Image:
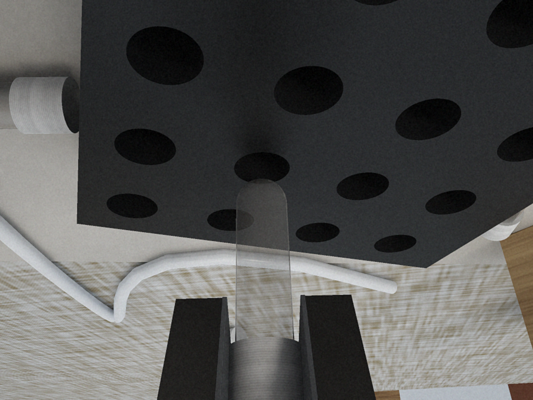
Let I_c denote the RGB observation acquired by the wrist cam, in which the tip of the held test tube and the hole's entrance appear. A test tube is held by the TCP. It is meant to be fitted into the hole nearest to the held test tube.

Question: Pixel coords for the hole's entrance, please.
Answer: (261, 168)
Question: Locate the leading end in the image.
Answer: (261, 182)
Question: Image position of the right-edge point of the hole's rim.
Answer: (289, 168)
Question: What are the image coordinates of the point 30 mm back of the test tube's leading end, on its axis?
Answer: (265, 355)
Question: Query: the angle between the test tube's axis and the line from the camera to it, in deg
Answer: 57°
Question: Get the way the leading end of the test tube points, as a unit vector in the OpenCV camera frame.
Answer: [-0.03, -0.86, 0.51]
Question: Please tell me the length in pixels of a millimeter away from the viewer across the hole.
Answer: 3.1
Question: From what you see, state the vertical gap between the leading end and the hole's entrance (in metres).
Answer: 0.003 m
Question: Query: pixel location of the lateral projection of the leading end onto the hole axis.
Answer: (262, 180)
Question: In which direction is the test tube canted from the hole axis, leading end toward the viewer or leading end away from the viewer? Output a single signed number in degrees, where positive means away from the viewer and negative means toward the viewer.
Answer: 0
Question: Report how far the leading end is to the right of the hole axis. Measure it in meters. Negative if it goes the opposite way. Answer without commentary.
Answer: 0.000
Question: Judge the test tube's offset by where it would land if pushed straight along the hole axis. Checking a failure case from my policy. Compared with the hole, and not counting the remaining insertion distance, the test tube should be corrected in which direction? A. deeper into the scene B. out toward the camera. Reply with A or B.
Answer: B
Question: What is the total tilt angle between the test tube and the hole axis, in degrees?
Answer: 0°
